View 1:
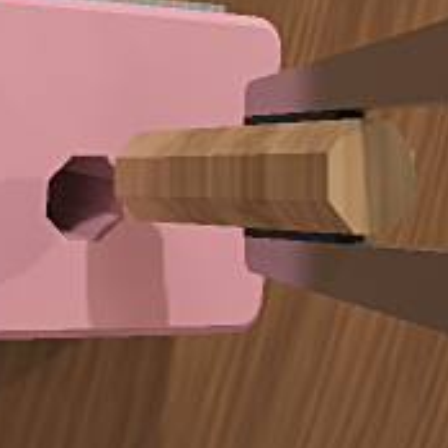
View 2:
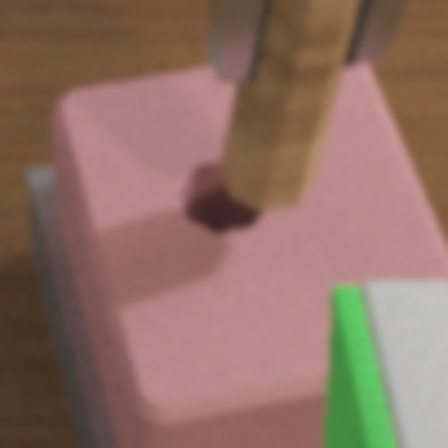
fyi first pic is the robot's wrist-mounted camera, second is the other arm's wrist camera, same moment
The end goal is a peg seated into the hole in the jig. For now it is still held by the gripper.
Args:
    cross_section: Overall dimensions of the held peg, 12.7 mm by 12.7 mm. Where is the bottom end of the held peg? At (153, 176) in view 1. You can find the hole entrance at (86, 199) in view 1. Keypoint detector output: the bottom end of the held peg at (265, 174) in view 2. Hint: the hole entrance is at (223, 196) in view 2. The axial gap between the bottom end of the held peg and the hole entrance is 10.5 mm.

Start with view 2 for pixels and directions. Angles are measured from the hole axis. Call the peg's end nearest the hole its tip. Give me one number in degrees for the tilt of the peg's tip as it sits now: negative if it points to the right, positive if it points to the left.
+5°
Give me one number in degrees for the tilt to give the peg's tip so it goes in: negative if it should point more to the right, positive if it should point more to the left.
-5°
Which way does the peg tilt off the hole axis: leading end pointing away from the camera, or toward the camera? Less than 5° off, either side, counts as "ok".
ok
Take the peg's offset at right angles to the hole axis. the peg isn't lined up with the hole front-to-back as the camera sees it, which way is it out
forward, toward the camera
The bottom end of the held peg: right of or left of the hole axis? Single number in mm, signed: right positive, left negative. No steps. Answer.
+6.0
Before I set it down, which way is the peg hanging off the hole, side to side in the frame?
Right
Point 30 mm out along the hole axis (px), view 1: (190, 224)
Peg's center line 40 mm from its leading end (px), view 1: (323, 176)
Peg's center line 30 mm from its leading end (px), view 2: (298, 36)
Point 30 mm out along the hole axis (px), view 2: (231, 66)
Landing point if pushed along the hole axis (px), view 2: (261, 217)
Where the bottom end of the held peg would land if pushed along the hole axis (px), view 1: (119, 170)
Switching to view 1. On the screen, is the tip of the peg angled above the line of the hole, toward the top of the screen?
No
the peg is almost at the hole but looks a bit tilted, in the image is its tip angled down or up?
its tip is angled down.
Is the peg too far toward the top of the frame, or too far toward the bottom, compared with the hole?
Too far toward the top
